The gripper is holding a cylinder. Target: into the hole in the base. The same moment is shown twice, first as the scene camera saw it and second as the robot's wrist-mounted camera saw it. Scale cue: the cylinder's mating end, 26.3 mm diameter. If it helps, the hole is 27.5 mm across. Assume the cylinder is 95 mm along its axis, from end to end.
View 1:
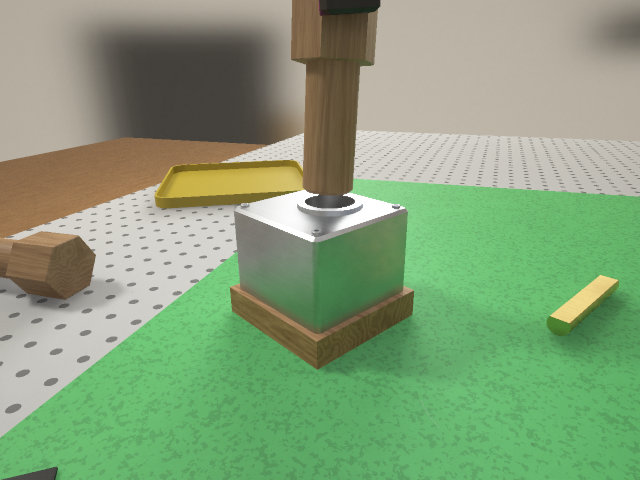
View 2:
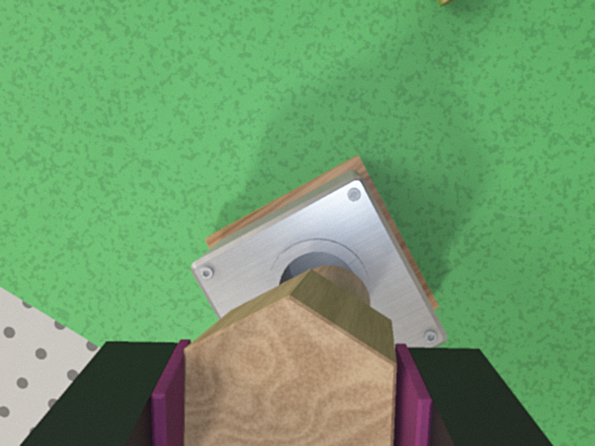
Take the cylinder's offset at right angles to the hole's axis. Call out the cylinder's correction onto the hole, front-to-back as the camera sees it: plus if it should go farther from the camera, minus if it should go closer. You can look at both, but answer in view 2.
-2.3 mm
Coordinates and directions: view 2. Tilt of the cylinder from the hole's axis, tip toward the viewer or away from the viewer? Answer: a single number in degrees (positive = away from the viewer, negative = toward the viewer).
+4
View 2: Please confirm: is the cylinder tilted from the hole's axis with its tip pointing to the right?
Yes
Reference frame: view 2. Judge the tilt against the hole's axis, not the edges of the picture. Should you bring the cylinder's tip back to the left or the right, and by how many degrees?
The left, 5°
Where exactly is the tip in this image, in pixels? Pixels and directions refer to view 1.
(327, 191)
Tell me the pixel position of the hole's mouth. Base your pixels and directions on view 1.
(330, 201)
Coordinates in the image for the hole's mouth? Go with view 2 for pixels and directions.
(318, 290)
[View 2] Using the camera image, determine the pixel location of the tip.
(331, 303)
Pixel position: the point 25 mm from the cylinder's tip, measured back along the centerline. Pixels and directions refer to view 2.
(324, 320)
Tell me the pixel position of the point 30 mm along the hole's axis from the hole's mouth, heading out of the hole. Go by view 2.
(315, 316)
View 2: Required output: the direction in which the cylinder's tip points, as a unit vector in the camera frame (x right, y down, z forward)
[0.14, -0.06, 0.99]
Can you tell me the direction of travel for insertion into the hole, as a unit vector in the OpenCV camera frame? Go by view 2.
[0.06, -0.14, 0.99]
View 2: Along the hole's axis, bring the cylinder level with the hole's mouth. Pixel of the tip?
(331, 298)
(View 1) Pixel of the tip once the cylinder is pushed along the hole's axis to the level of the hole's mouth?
(327, 203)
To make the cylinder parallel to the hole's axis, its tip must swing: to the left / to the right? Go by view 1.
Right
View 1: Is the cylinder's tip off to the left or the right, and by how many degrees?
The left, 3°
